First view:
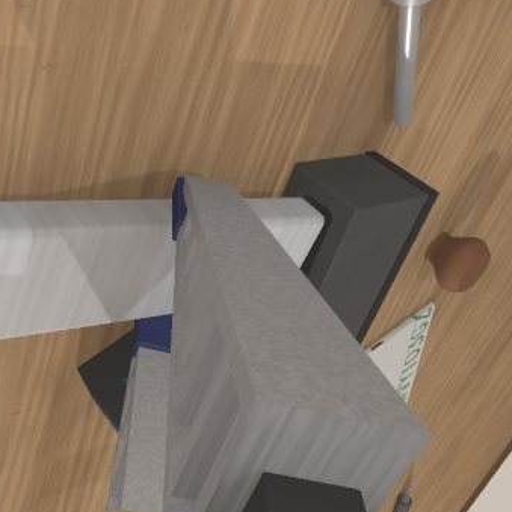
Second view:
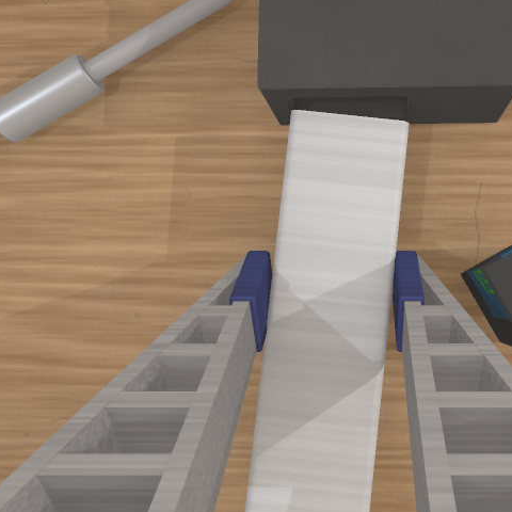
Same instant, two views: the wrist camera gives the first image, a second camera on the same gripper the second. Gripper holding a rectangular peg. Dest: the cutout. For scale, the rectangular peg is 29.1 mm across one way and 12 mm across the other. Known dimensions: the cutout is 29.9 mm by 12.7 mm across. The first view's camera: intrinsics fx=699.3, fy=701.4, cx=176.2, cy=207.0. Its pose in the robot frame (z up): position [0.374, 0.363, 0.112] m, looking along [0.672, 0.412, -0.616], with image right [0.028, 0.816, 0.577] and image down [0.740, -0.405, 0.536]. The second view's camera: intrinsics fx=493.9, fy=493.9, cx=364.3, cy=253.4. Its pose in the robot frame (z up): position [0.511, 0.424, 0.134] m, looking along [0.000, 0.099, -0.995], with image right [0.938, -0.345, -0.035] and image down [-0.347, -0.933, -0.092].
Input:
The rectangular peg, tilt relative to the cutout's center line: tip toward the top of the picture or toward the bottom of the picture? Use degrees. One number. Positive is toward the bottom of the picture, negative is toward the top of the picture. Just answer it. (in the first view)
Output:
6
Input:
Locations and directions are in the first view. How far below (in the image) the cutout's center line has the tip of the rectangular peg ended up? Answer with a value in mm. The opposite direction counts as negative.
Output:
0
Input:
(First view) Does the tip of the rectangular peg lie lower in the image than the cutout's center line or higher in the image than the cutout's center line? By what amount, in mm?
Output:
0 mm
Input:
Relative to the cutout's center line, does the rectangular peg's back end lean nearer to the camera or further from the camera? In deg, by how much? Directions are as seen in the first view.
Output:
Nearer, 3°
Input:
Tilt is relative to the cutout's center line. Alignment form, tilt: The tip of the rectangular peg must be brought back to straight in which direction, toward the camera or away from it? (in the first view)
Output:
The tip must be brought back 3° toward the camera.
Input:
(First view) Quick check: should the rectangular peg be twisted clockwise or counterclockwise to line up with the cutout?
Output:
counterclockwise
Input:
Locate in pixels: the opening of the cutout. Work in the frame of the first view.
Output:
(299, 245)
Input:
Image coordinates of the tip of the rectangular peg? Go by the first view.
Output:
(290, 248)
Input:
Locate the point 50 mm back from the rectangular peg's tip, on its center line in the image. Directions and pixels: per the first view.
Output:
(154, 259)
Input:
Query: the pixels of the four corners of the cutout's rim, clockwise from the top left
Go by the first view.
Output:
(301, 190), (333, 214), (296, 298), (268, 272)
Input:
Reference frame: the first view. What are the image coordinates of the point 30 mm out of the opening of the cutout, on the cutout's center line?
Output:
(223, 263)
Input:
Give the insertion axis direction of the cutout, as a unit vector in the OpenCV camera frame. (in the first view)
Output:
[0.78, -0.12, 0.62]
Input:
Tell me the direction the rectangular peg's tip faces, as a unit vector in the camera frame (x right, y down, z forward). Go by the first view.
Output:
[0.76, -0.02, 0.65]
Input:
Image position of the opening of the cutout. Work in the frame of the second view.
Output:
(349, 108)
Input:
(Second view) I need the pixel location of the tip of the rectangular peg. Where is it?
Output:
(350, 123)
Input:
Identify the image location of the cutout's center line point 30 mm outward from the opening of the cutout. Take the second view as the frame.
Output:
(349, 224)
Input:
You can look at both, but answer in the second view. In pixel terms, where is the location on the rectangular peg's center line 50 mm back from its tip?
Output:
(329, 320)
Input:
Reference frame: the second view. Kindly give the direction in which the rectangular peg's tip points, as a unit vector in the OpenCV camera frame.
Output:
[0.11, -0.99, 0.05]
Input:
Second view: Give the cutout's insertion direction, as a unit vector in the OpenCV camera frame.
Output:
[0.00, -1.00, 0.09]
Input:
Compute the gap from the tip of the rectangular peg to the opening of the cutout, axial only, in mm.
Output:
4 mm
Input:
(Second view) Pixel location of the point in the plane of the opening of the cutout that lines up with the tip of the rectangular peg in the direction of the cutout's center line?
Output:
(350, 107)
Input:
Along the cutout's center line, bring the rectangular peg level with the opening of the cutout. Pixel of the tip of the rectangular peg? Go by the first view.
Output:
(299, 246)
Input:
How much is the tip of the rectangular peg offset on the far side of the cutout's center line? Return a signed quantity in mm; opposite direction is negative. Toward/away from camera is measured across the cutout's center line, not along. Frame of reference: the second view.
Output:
0
